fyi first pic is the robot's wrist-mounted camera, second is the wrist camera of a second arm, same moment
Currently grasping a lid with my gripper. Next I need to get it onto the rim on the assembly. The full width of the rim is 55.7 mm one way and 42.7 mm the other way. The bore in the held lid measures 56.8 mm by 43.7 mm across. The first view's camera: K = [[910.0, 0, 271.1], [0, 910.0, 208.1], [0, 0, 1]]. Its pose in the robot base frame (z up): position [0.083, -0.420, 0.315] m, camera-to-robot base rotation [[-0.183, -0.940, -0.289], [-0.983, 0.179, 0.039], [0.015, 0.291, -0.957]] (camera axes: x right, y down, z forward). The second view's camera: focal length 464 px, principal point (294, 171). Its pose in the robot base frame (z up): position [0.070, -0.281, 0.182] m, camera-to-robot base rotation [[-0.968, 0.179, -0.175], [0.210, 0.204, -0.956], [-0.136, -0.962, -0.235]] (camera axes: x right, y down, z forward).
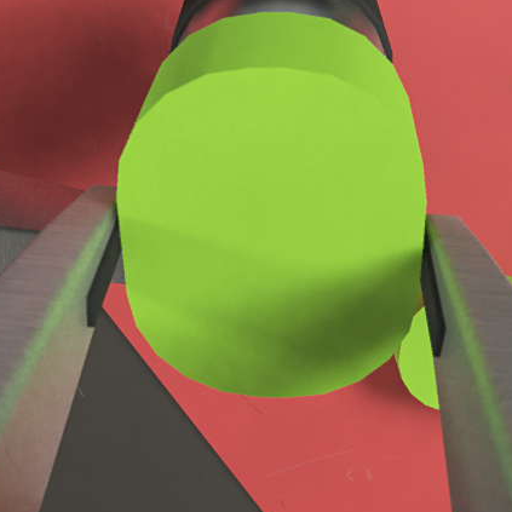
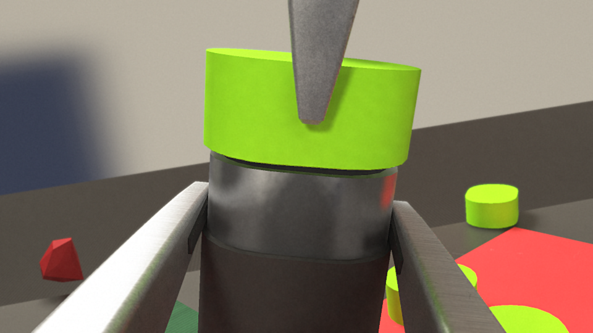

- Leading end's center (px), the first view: (277, 174)
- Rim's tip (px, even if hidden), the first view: (276, 166)
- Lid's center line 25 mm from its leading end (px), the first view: (271, 247)
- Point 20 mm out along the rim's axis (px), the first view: (276, 221)
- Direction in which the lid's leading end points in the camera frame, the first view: [0.05, -0.49, 0.87]
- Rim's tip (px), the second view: (304, 156)
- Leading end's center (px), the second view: (304, 145)
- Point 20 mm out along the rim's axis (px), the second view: (310, 89)
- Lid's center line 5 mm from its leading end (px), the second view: (306, 129)
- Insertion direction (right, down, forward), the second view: [-0.09, 0.96, 0.25]
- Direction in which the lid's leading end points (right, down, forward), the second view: [-0.09, 0.95, 0.29]
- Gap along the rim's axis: 0.0033 m
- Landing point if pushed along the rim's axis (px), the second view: (303, 156)
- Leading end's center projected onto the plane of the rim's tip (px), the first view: (277, 165)

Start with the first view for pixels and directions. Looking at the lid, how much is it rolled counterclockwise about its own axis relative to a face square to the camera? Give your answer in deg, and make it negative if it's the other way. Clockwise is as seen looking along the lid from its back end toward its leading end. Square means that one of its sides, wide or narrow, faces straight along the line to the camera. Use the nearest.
4.8

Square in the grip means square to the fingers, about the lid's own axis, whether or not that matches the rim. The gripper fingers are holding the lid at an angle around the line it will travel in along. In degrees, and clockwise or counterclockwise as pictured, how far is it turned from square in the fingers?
4.8 degrees, counterclockwise

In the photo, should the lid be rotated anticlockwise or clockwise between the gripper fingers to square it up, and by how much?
It should be rotated 4.8° clockwise between the fingers.

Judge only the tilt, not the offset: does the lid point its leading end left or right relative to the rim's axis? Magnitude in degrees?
Right, 2.0°

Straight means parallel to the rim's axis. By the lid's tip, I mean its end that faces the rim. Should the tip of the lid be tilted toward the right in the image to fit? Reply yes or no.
no

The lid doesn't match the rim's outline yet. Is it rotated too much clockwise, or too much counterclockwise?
It's rotated too much counterclockwise.

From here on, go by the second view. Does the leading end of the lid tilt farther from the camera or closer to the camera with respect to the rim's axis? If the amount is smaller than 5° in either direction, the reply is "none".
none

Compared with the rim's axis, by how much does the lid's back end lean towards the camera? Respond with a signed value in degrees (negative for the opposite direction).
2.1

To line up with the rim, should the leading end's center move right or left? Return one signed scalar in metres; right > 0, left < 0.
0.0001
